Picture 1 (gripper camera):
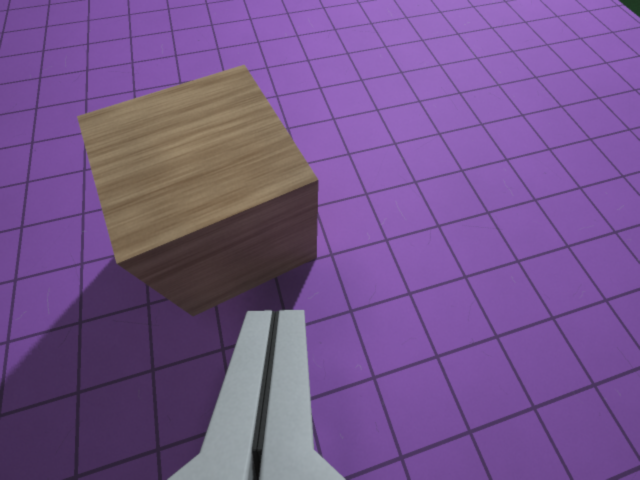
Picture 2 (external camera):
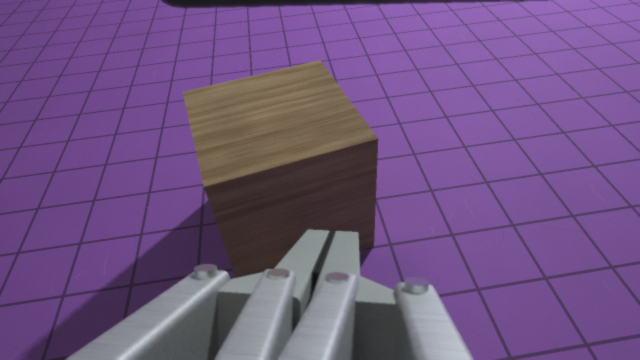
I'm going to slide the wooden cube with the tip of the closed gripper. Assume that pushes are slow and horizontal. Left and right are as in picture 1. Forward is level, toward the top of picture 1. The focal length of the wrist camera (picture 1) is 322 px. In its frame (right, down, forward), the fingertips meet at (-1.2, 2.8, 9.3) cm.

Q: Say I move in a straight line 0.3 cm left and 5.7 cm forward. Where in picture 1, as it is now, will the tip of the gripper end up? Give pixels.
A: (277, 176)

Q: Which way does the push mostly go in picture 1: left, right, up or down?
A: up

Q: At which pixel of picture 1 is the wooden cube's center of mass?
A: (217, 198)

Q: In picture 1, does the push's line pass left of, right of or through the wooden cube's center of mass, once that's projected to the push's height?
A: Right of it

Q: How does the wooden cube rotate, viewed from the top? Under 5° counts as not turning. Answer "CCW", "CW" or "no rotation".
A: CCW

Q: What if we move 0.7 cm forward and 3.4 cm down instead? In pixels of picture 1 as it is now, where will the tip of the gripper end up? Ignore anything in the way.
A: (287, 333)

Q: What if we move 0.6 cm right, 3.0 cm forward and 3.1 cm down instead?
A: (303, 275)
